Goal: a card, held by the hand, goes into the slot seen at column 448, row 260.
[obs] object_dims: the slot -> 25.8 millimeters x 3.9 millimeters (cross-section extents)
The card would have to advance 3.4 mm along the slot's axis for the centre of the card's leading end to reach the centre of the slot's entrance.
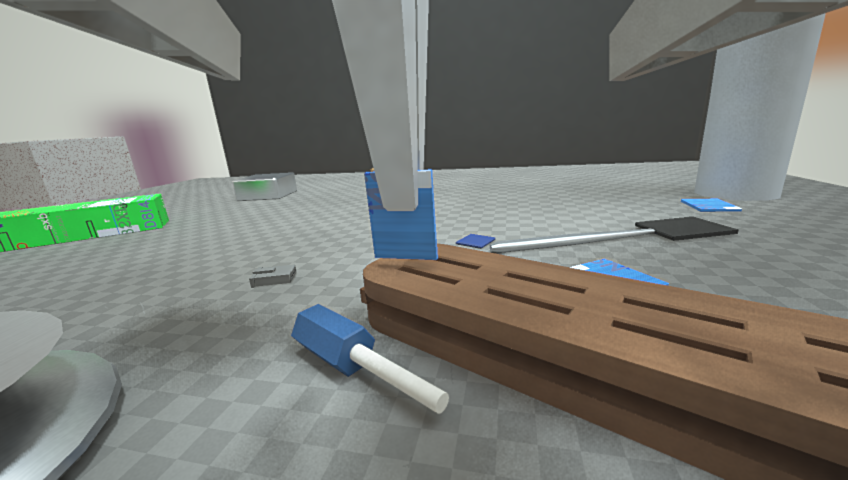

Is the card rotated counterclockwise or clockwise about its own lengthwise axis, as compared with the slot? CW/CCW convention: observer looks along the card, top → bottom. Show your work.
Across its bottom, its midline runs from (375, 257) to (437, 259)
Matched to the slot, that would run from (382, 252) to (431, 264)
So it's rolled about 23° counterclockwise
=> counterclockwise

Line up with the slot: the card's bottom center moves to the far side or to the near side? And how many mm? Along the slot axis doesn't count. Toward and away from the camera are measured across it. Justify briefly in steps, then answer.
Bottom at (405, 258), slot at (448, 260)
Gap along the axis ≈ 3.4 mm
Pushed straight in, it lands at (406, 266)
Its miss has a component of 3.2 px to the near side
Scale that way ≈ 1.0 px/mm
Offset = 3.2 / 1.0 = 3.2 mm
=> far side, 3.2 mm

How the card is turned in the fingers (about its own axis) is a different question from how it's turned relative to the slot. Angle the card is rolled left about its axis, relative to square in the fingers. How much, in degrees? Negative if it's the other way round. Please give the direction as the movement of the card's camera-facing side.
1

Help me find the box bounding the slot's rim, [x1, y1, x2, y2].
[419, 253, 481, 269]

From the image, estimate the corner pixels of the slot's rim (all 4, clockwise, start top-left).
(419, 256), (425, 253), (481, 265), (475, 269)

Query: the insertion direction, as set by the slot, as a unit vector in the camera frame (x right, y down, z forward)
[0.06, 0.95, 0.31]

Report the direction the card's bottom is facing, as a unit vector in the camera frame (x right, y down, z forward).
[0.07, 0.94, 0.32]

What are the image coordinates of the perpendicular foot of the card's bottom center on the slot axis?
(448, 252)

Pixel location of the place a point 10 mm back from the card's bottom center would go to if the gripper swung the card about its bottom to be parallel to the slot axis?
(403, 232)

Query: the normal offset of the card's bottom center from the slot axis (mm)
16.5 mm
